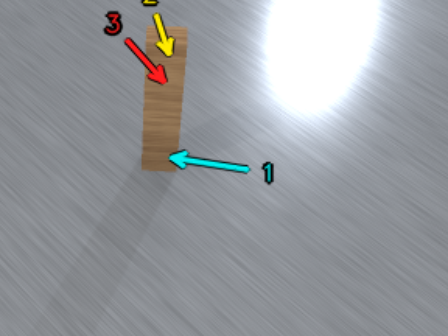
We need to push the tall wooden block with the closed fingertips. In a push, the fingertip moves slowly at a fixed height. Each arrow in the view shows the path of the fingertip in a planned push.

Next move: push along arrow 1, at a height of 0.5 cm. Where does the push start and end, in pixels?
From (246, 169) to (172, 157)

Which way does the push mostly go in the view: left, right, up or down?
left

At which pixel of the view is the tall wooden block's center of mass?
(162, 104)

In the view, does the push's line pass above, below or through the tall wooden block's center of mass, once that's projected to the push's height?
Through it

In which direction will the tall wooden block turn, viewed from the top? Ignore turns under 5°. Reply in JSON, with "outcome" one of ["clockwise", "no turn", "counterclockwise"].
{"outcome": "no turn"}
